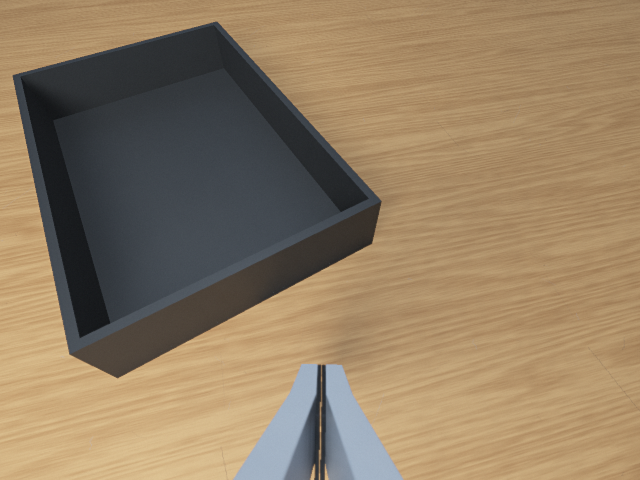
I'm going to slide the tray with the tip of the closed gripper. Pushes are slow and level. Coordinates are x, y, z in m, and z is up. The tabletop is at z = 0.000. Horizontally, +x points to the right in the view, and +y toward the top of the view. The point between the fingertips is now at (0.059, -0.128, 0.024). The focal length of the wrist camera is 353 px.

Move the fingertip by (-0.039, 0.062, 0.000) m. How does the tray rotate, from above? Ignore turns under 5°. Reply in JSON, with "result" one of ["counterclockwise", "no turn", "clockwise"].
{"result": "no turn"}

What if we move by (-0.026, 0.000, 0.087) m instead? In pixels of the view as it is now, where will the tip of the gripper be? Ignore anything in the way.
(130, 264)

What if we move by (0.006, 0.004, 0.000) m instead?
(337, 380)

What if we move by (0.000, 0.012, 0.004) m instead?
(321, 352)
